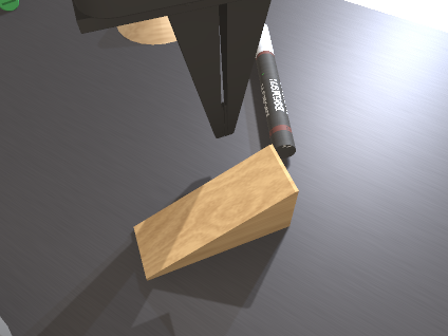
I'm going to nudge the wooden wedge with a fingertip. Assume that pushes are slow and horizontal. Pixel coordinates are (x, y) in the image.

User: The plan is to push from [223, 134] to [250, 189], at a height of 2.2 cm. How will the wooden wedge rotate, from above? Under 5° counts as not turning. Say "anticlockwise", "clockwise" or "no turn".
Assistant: clockwise
